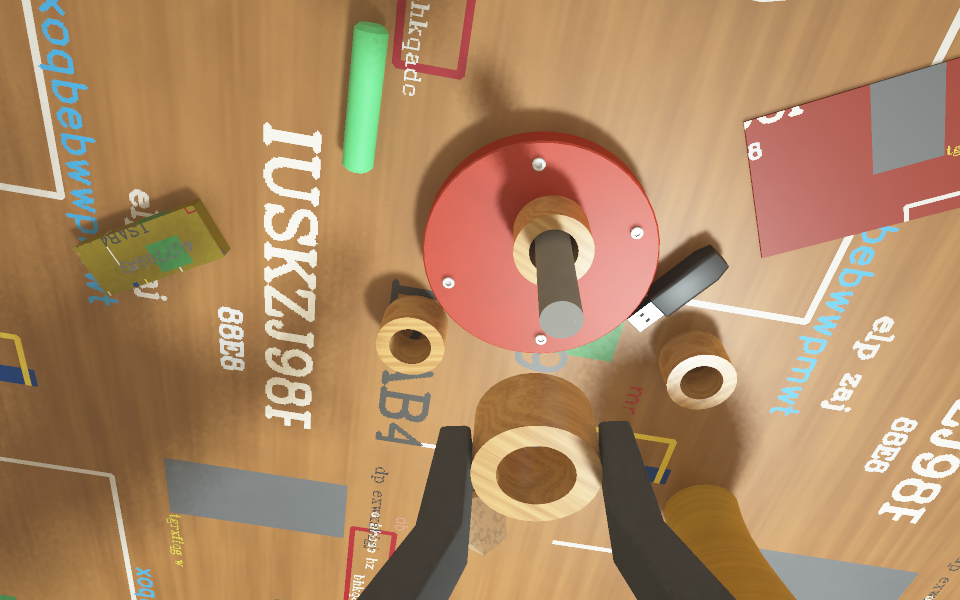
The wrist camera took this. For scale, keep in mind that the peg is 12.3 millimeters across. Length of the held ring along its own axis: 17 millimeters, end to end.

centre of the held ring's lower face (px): [534, 419]
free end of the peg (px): [561, 320]
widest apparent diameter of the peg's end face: 44 px
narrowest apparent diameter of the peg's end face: 37 px
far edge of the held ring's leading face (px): [538, 463]
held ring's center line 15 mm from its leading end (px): [535, 467]
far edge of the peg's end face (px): [562, 338]
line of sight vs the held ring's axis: 41 degrees
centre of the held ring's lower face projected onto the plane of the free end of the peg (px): [530, 328]
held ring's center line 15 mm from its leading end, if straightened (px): [535, 467]
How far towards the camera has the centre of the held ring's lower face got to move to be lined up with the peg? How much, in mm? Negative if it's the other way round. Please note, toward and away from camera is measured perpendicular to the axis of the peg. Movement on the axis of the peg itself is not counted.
2
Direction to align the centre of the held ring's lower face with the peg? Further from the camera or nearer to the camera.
nearer
